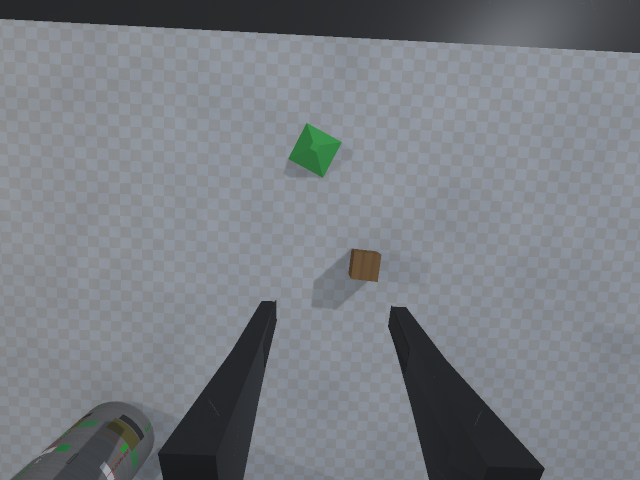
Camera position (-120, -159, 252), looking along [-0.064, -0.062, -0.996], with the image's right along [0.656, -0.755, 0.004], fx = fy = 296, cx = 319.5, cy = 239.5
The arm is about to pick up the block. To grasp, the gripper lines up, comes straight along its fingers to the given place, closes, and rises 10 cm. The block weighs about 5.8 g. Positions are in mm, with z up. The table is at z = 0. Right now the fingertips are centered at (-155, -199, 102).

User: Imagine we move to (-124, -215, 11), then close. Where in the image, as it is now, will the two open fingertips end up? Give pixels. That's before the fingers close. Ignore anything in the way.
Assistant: (330, 259) and (402, 262)

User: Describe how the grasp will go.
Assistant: It's held firmly, and lifts cleanly.

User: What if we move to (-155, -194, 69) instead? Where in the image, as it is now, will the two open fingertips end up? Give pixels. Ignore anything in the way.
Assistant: (278, 288) and (371, 292)

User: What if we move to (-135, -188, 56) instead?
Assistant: (293, 255) and (380, 259)
